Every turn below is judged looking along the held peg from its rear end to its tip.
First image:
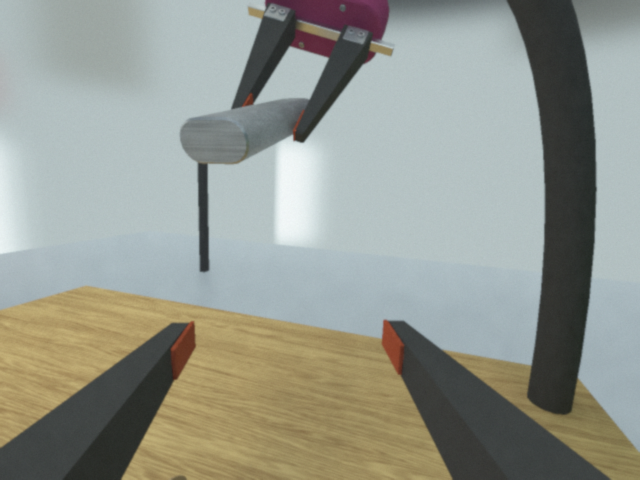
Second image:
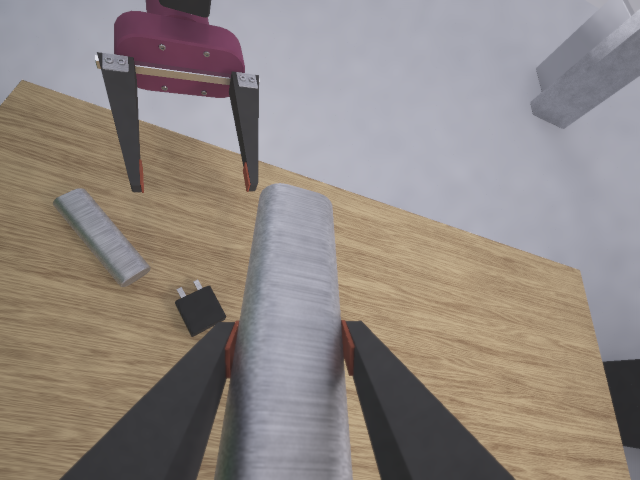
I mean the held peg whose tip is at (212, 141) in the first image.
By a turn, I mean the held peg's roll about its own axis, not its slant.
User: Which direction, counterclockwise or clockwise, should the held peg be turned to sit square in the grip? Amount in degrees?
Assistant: 16° counterclockwise
